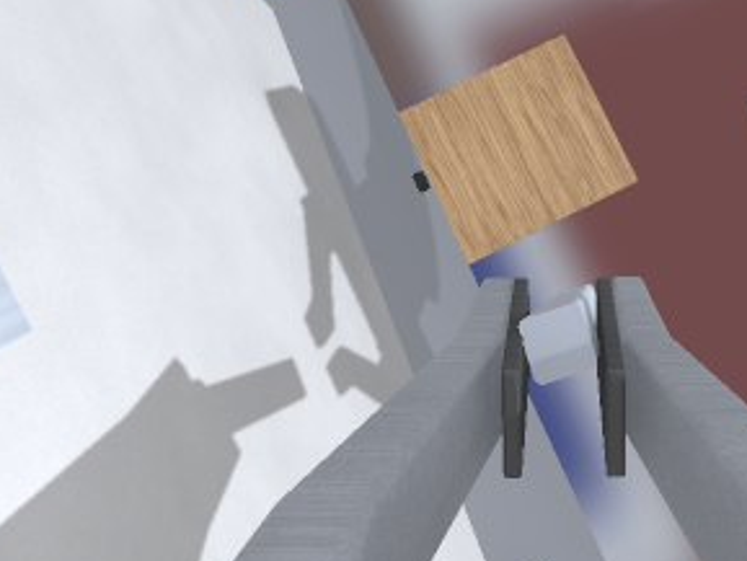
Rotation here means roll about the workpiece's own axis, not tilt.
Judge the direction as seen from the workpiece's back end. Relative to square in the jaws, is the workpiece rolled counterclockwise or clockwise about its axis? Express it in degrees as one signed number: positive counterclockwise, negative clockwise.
+18
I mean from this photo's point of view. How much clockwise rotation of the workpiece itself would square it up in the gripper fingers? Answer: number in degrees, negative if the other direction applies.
+18
